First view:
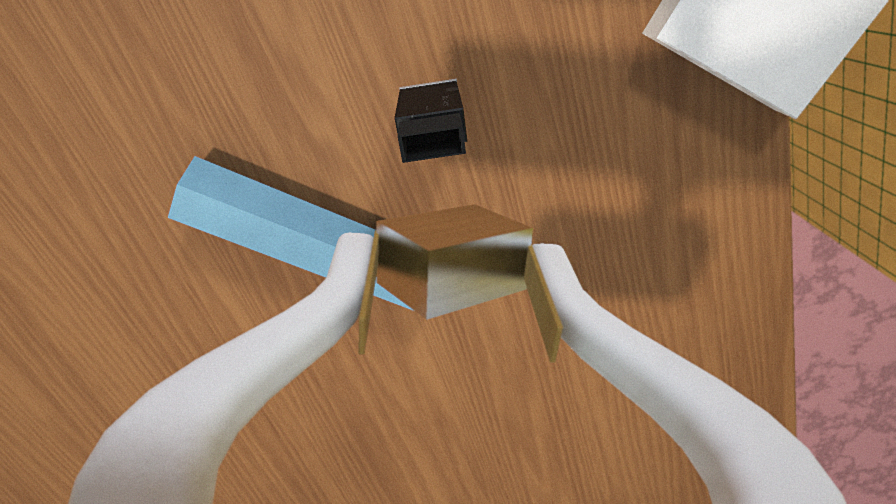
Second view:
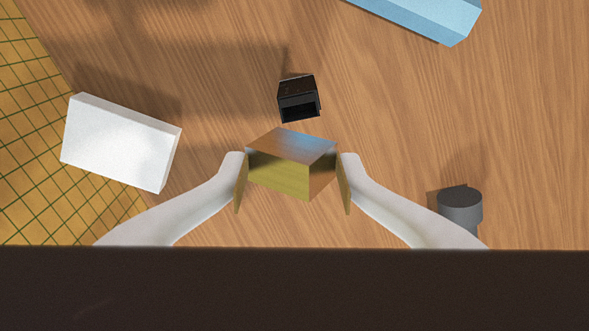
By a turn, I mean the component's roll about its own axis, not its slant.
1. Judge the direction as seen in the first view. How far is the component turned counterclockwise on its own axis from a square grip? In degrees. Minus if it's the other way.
2
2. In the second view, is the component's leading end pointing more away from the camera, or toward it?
Away
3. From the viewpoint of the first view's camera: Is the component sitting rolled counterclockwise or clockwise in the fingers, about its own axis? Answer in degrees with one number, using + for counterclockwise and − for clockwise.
2
